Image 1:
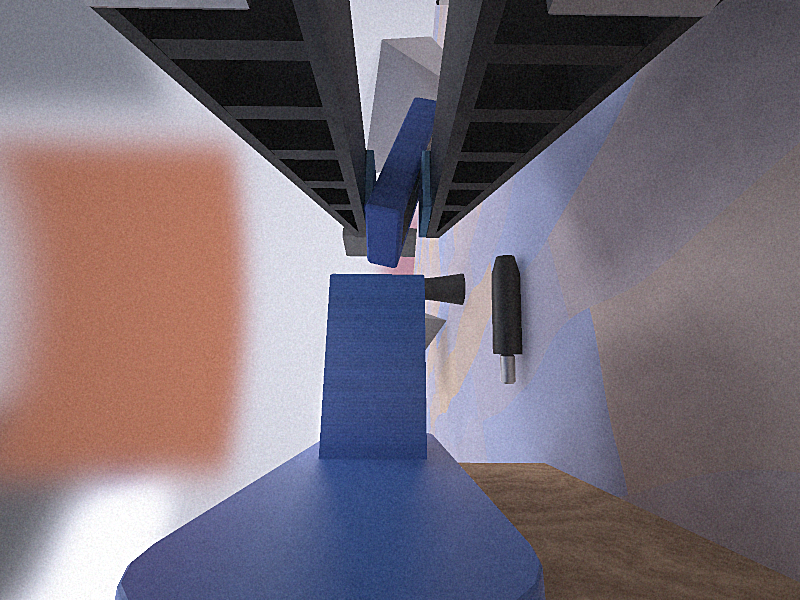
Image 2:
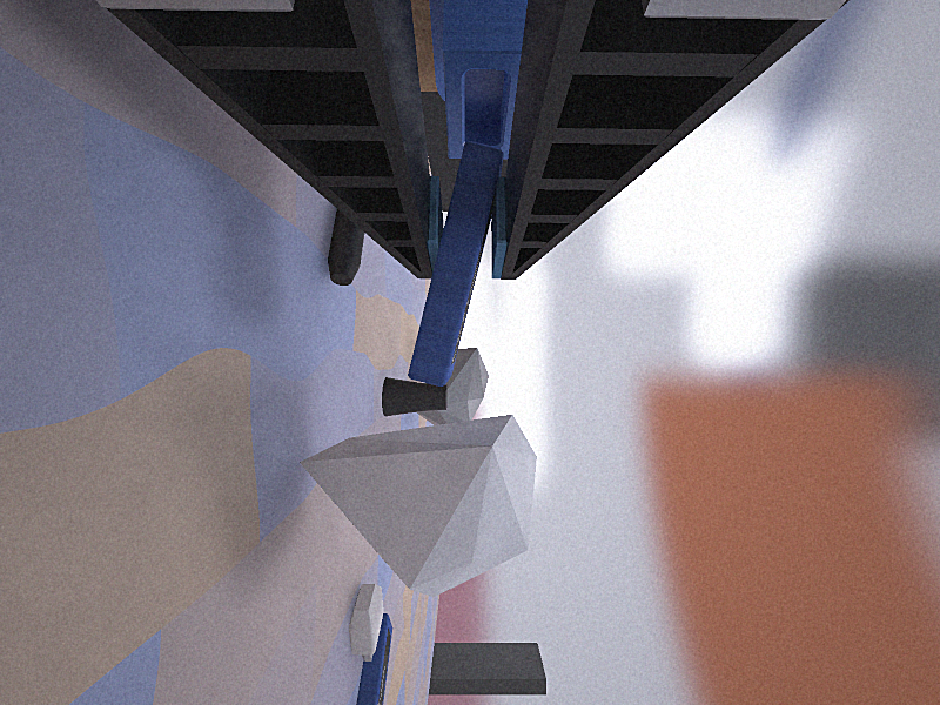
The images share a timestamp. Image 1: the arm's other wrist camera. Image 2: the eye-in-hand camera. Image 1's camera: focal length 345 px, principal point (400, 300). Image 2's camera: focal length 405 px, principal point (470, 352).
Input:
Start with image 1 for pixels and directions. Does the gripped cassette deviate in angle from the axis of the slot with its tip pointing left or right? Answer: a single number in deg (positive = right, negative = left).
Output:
-15
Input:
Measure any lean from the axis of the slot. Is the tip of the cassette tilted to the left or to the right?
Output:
The tip is tilted to the left.
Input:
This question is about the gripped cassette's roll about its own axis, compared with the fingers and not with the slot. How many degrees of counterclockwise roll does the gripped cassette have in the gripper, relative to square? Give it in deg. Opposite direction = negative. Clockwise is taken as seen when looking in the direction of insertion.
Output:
2
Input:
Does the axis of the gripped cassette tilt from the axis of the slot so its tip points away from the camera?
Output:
No
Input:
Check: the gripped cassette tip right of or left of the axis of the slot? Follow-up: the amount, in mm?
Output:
0.0 mm
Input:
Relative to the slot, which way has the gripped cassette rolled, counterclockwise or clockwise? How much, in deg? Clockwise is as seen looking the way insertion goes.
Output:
0 degrees
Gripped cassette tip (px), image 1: (381, 240)
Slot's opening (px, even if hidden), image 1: (380, 295)
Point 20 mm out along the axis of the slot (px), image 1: (382, 223)
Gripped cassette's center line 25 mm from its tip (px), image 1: (403, 182)
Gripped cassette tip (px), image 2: (484, 163)
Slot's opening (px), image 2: (484, 114)
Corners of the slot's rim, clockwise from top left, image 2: (464, 71), (508, 72), (500, 148), (464, 147)
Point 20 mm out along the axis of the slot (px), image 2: (484, 180)
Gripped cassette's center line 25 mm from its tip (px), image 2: (459, 262)
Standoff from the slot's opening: 15.0 mm
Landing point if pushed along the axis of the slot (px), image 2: (484, 114)
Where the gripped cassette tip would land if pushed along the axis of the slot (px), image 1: (380, 295)
